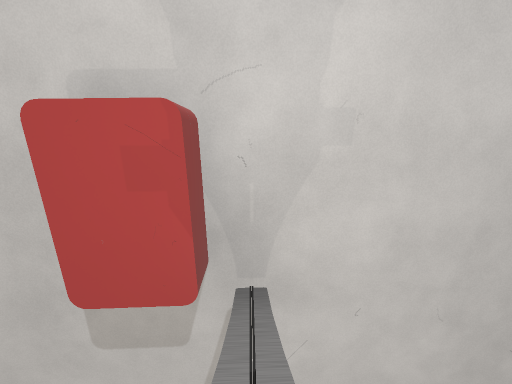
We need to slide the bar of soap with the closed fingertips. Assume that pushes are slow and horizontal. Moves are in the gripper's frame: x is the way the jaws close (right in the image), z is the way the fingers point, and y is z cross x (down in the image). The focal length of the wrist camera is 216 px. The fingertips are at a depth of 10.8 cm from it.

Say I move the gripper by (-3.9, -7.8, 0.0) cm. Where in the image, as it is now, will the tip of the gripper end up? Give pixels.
(152, 132)

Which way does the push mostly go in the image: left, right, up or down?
up

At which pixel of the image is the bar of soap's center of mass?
(135, 205)

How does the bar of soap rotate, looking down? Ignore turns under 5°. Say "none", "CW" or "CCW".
CCW
